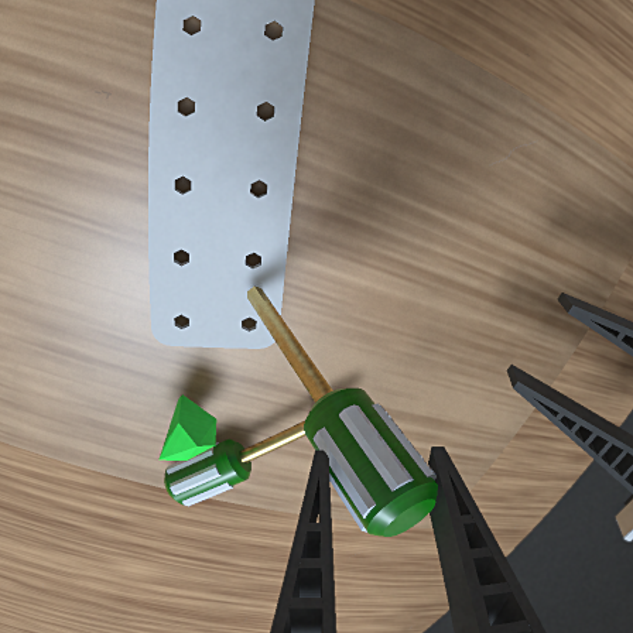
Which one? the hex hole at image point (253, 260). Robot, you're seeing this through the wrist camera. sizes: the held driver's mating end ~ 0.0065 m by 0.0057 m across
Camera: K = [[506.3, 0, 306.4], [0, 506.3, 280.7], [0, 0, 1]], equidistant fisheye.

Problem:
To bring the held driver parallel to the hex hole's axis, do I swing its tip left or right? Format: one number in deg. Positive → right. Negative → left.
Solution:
19
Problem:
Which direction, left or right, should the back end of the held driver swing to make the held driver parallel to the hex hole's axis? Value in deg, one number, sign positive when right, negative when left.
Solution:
-19
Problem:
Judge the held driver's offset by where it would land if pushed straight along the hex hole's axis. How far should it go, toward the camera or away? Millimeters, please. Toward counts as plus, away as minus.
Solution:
+11.1 mm
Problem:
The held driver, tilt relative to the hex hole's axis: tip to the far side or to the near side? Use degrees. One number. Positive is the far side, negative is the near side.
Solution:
-11
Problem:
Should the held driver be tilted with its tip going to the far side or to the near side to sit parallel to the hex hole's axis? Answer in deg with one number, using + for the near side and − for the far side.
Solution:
-11
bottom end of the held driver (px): (253, 292)
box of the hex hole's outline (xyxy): [245, 252, 261, 268]
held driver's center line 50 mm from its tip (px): (314, 382)
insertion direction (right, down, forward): [-0.13, -0.44, 0.89]
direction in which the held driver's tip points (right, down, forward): [-0.45, -0.54, 0.71]
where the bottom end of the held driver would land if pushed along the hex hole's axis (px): (253, 287)
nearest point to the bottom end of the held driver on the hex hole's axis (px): (253, 265)
